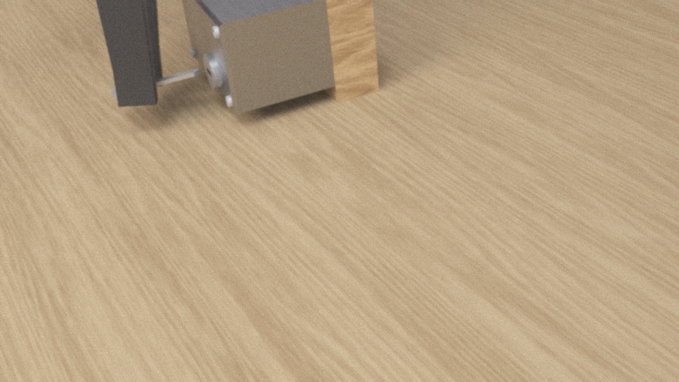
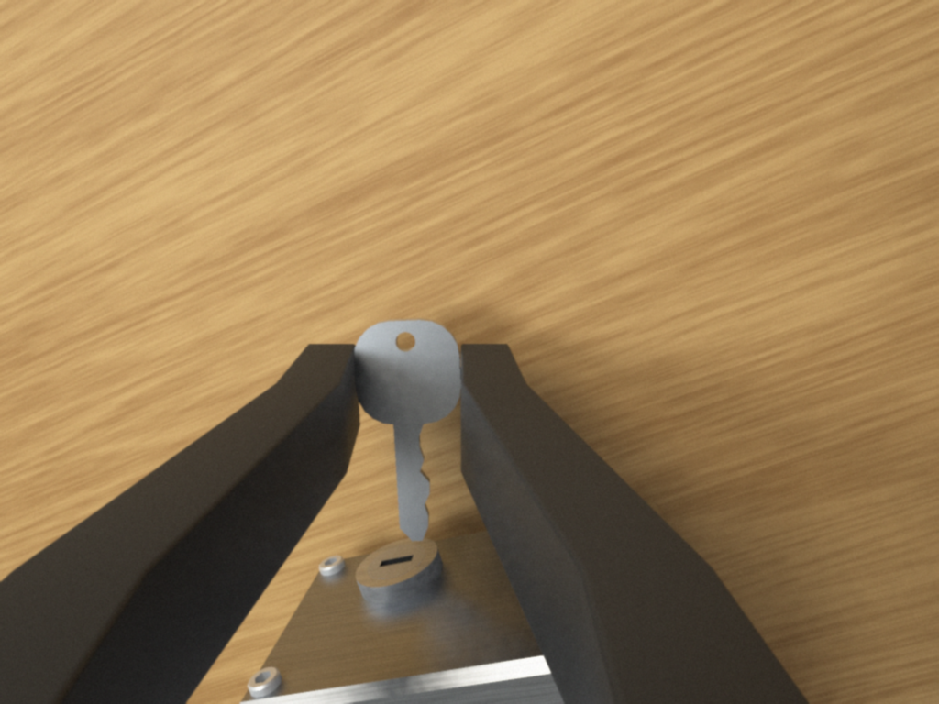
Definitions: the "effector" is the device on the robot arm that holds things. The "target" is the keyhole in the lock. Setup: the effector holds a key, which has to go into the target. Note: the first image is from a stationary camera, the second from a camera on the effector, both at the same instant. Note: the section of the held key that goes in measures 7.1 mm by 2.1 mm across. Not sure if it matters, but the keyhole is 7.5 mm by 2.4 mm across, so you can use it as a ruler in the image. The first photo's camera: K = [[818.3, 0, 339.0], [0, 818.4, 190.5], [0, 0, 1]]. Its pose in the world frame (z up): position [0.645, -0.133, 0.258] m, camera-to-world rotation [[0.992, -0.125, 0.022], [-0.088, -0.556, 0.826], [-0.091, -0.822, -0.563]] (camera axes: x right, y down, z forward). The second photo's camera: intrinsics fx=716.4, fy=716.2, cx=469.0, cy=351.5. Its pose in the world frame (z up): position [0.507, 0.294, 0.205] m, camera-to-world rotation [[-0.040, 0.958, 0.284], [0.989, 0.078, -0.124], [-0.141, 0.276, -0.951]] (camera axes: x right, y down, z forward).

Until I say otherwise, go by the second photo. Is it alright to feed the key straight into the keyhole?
Not yet. Tilt the key's back end 15 deg left, pivoting on its leading end. Roll it 8 deg clockwise, as seen from its back end. Move the key 5.8 mm left and 1.5 mm away from the camera. Then slide it straight in.
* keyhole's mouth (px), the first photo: [209, 72]
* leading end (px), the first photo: [199, 71]
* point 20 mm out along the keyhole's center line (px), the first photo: [172, 81]
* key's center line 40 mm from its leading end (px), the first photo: [125, 90]
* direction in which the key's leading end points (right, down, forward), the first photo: [0.96, -0.26, 0.04]
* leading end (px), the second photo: [417, 538]
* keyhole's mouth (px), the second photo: [396, 560]
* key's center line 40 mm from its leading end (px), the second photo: [407, 354]
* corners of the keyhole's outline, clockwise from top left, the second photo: [381, 560], [413, 554], [411, 561], [379, 567]
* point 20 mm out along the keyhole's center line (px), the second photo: [367, 478]
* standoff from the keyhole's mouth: 3.7 mm
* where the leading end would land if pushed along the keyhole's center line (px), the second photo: [423, 554]
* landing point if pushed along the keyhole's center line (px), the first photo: [206, 69]
